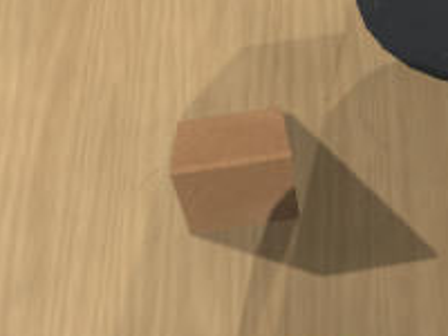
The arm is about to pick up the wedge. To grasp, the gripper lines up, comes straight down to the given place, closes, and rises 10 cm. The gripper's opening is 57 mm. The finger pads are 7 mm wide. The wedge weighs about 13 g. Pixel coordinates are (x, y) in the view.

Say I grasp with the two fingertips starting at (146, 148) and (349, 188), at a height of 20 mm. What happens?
It's held firmly, and lifts cleanly.
